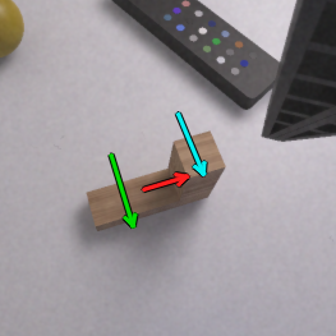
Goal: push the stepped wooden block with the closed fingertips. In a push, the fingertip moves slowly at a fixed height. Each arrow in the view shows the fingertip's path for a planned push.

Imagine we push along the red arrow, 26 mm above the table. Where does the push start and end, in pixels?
From (144, 189) to (186, 176)

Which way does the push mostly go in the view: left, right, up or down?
right

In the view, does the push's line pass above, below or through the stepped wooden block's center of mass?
Through it

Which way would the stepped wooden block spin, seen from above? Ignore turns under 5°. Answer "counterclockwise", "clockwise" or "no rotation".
no rotation
